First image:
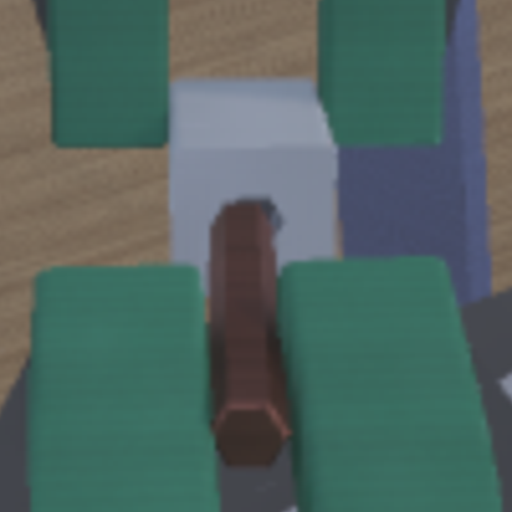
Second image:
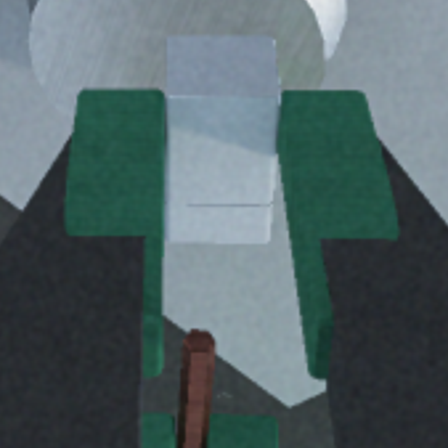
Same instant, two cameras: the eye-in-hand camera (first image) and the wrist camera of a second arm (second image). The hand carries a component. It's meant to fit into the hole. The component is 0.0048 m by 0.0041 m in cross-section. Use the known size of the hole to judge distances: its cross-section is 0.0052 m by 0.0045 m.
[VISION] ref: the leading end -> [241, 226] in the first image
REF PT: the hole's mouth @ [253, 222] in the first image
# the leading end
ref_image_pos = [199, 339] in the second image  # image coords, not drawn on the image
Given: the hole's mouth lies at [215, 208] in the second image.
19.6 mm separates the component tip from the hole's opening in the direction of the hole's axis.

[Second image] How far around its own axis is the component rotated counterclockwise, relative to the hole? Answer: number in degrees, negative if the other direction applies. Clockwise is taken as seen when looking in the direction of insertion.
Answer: 1

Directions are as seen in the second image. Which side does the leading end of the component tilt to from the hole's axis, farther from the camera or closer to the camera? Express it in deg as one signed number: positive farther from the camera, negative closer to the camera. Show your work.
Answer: Leading end at [199, 339]
20 mm back along its center line: [193, 427]
If it were straight, that would be at [197, 428]
The difference has a component of 0.1 px closer to the camera
At about 5.72 px/mm, that's 0.1 / 5.72 = 0.0 mm
Its tail end leans asin(0.0 / 20) = 0° that way
=> 0

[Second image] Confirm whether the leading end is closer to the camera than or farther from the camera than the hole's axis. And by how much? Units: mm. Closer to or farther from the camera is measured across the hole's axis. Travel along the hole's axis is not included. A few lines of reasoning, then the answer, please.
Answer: The second image: leading end at [199, 339], hole at [215, 208]
The first image: leading end at [241, 226], hole at [253, 222]
Let g be the gap along the axis, d the offset away from the second image's camera, and s the offset to the right in the second image
s ≈ -1.6 mm
In the second image it looks 18.4 mm out along the axis: 0.73 g - 0.69 d - 0.01 s = 18.4
In the first image it looks 0.2 mm out along the axis: 0.31 g + 0.95 d + 0.09 s = 0.2
Solving: g = 19.5 mm, d = -6.0 mm
=> 6.0 mm closer

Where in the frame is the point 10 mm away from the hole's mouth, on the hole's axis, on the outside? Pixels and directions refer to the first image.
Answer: [259, 260]

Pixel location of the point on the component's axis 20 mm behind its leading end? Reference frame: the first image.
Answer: [244, 320]

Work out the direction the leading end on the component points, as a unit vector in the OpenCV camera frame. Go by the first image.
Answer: [0.05, -0.30, 0.95]

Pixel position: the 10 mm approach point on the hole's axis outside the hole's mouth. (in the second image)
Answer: [213, 260]

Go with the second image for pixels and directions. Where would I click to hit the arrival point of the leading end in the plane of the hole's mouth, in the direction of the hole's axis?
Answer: [202, 239]

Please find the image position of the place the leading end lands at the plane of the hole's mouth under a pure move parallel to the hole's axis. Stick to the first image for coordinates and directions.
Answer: [231, 154]

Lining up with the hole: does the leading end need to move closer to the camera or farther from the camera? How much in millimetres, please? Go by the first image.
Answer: 6.1 mm farther

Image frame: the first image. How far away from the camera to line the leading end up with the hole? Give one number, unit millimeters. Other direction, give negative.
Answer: 6.1
